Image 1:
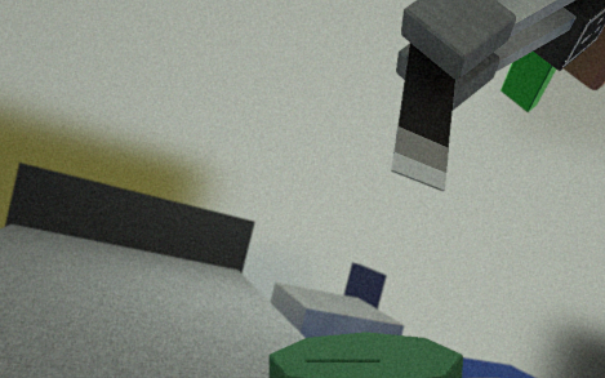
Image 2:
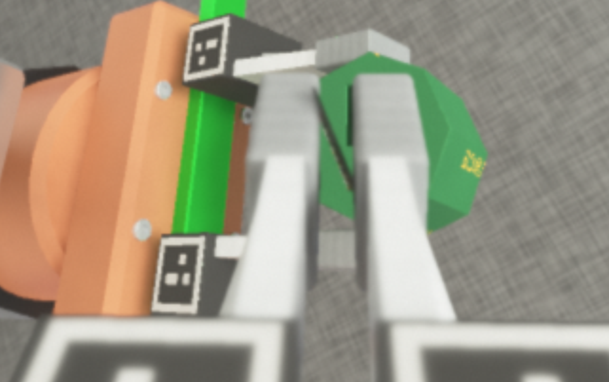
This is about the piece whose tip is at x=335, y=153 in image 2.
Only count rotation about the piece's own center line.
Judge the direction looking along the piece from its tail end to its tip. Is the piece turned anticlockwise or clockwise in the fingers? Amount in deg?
Anticlockwise, 24°

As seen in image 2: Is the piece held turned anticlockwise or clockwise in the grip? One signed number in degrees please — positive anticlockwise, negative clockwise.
24

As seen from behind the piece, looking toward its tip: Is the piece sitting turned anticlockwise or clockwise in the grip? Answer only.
Anticlockwise

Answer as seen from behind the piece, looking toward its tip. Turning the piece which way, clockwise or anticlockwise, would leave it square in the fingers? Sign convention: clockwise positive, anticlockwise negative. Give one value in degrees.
24
